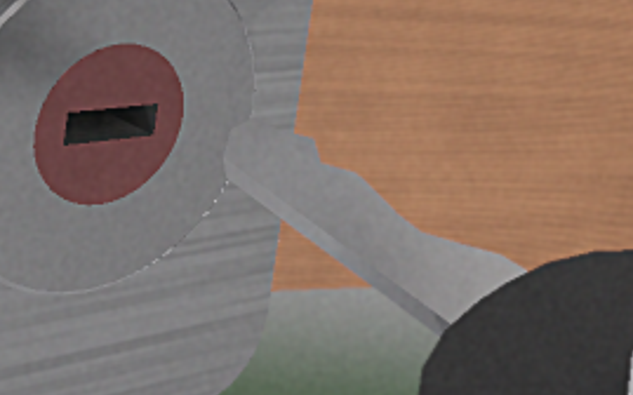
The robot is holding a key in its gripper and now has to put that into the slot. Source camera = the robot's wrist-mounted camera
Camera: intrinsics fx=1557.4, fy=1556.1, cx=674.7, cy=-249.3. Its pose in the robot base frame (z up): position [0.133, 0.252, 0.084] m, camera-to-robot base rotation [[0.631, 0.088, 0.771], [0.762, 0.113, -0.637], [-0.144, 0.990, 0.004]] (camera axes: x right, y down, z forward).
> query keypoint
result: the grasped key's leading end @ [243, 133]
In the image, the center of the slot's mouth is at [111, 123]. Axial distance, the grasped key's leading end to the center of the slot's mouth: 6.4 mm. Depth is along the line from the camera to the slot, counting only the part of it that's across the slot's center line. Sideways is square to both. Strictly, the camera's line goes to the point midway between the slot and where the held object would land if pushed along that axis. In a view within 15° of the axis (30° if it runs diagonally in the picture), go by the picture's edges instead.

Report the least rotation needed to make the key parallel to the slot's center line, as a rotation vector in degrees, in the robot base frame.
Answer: [-7, 0, 0]
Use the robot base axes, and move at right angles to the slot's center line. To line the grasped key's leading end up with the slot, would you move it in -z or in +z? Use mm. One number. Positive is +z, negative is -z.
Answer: 0.1
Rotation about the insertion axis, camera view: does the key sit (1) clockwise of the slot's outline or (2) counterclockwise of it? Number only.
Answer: 2
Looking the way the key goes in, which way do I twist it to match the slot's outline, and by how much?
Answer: Clockwise, 21°
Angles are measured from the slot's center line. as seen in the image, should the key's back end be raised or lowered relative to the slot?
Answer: it should be raised.
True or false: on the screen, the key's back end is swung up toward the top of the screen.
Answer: False
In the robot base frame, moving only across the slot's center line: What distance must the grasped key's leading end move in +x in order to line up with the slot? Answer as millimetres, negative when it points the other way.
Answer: -8.4
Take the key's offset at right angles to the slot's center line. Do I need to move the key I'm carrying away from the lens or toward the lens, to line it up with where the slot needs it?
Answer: I need to move it toward the lens.
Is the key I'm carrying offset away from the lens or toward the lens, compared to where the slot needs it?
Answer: It's offset away from the lens.
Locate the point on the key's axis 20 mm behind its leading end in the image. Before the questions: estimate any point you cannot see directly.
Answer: [391, 237]
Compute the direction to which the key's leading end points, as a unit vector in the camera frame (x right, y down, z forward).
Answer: [-0.74, -0.24, 0.63]
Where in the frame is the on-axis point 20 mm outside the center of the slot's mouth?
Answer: [255, 195]
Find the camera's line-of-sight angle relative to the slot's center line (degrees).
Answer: 36
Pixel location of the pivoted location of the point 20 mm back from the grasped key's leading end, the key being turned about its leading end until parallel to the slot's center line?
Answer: [398, 204]
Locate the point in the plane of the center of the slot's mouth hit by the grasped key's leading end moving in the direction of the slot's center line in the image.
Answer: [200, 113]
